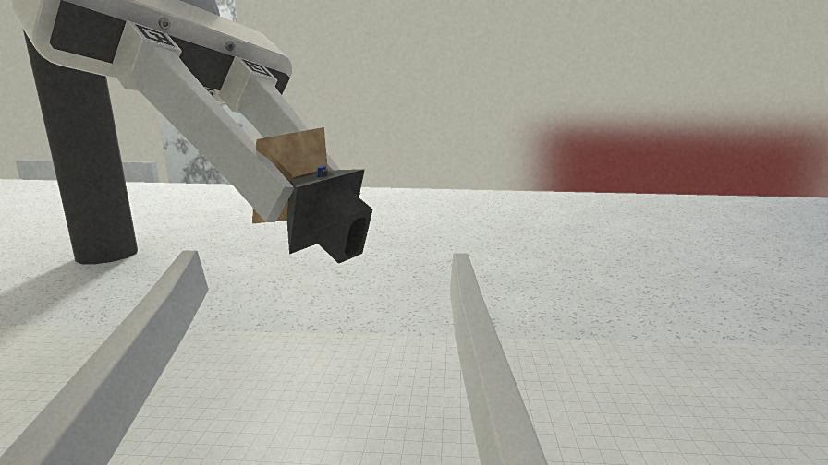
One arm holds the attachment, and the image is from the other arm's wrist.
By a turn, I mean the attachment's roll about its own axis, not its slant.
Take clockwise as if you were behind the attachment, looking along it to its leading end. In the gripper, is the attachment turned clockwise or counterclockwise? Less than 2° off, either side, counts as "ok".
clockwise
